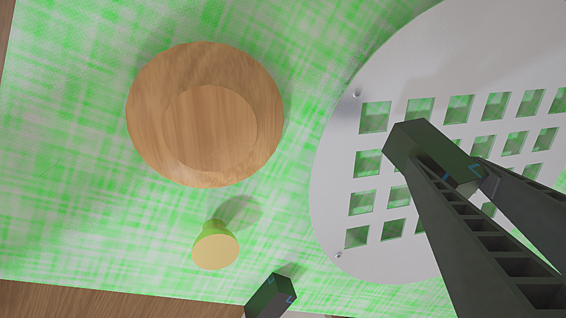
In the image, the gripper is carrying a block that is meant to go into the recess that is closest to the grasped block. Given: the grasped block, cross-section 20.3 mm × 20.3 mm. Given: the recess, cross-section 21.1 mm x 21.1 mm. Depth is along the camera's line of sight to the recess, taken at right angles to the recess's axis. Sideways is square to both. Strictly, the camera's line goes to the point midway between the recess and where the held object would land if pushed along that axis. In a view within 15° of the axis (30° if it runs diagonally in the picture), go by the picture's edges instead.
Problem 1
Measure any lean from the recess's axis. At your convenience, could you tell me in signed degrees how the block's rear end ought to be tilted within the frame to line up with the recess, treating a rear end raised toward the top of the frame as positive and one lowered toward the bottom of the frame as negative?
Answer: +12.7°
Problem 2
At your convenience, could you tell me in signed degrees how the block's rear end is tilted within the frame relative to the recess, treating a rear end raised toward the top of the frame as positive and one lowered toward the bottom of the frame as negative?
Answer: -12.7°
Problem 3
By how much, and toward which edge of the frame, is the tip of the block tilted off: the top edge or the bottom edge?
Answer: 12.7° toward the top edge
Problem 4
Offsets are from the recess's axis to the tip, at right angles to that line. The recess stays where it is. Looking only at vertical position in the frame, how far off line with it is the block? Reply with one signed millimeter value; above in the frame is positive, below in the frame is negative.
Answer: -1.0 mm
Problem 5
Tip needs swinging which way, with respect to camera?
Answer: Away from the camera.
